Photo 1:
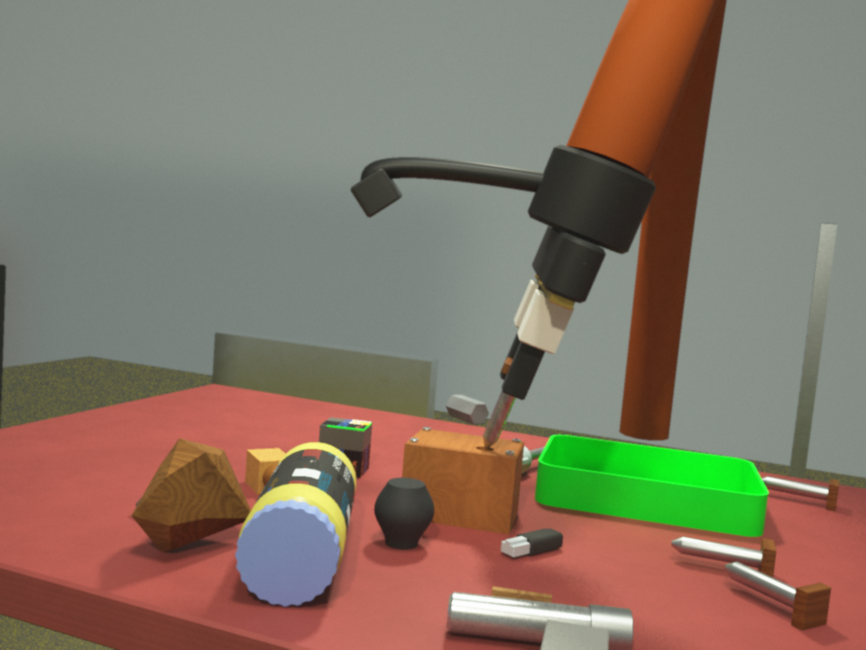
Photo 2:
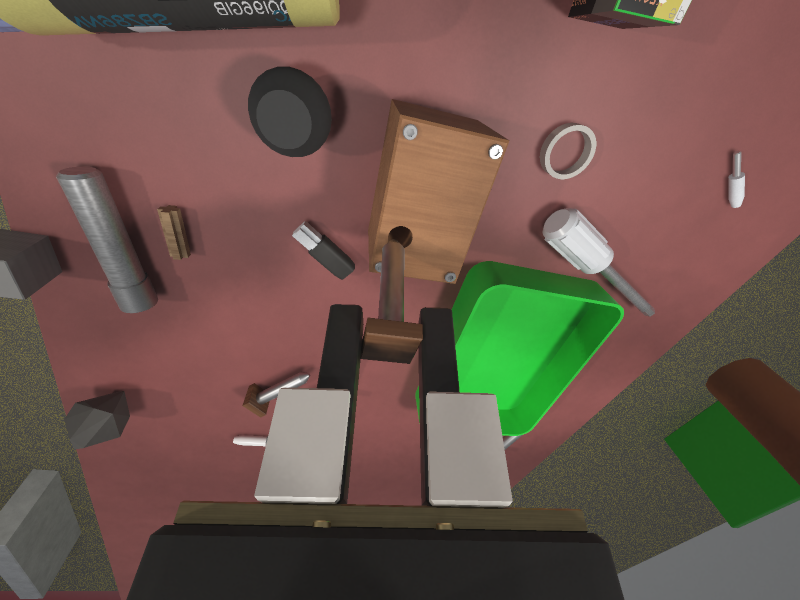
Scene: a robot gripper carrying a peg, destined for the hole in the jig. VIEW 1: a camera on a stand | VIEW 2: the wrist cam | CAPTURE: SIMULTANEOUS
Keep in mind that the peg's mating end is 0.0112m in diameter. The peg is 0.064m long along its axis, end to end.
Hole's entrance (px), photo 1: [484, 448]
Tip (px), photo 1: [486, 447]
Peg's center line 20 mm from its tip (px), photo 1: [497, 421]
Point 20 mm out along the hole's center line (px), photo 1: [487, 421]
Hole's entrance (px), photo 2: [400, 237]
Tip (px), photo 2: [393, 241]
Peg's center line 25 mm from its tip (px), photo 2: [392, 277]
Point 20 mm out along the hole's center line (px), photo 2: [404, 256]
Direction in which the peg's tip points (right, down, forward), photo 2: [0.01, -0.80, 0.59]
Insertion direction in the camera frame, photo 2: [-0.09, -0.60, 0.80]
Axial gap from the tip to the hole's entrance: 2.1 mm
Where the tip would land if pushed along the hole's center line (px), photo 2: [393, 239]
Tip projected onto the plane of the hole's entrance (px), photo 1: [486, 449]

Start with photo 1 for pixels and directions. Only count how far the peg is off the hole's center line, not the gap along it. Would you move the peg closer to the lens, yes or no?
No

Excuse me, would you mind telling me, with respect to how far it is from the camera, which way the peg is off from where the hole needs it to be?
Too near the camera

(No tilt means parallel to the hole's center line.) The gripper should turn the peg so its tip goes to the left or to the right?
So the tip goes to the right.

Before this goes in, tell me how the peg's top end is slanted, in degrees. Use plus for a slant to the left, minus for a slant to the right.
-17°

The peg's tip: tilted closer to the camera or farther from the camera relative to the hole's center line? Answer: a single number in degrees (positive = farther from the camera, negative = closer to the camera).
4
